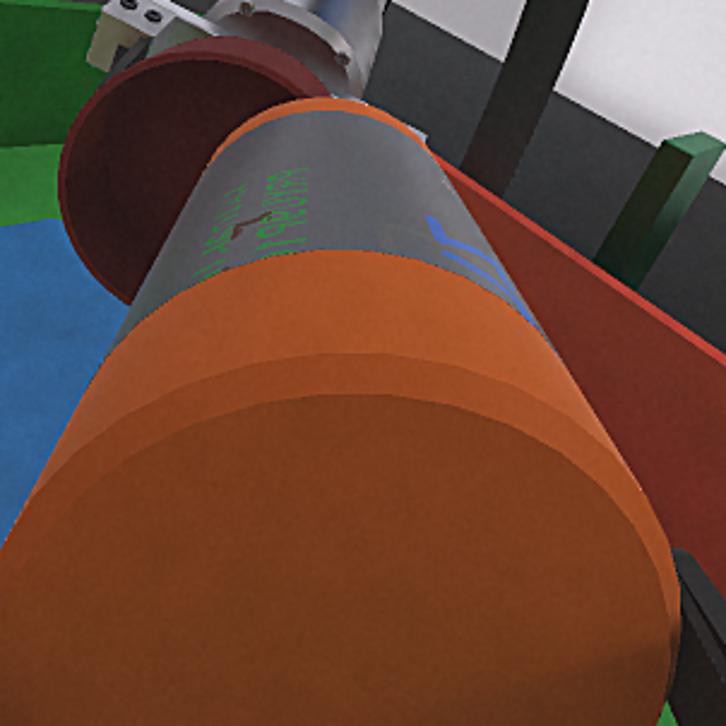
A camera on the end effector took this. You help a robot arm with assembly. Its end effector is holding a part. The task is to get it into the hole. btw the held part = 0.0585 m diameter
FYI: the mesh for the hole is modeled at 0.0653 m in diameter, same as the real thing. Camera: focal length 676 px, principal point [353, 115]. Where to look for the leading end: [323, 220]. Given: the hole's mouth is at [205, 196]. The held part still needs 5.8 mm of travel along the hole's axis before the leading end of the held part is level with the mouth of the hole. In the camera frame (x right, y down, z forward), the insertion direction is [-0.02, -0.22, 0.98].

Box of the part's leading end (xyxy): [203, 105, 440, 328]
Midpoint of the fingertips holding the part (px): [337, 570]
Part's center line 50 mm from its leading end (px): [327, 338]
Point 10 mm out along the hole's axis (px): [196, 211]
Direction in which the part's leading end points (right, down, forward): [-0.06, -0.22, 0.97]
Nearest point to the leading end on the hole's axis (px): [199, 205]
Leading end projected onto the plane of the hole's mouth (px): [324, 211]
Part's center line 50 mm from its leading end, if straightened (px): [315, 338]
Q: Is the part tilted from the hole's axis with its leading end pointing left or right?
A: Left
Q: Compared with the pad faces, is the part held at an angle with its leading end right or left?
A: Left
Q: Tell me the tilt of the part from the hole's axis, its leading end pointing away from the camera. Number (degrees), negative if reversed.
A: 1
